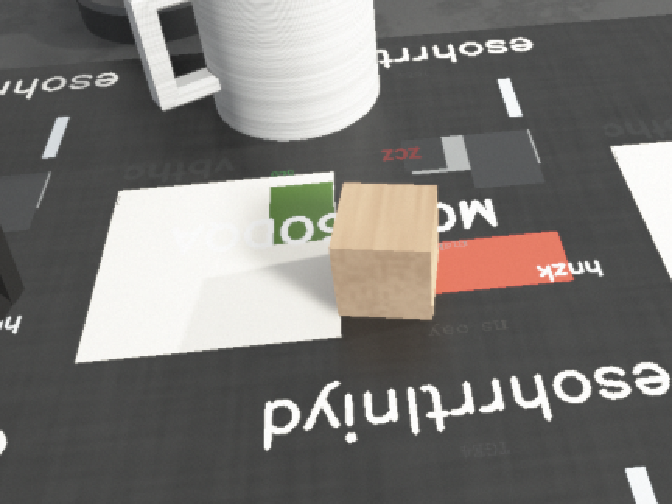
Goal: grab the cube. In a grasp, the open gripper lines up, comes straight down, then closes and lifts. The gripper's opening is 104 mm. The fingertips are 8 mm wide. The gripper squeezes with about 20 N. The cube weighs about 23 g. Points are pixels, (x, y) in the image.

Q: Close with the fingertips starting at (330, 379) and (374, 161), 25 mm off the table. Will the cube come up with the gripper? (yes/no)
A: yes
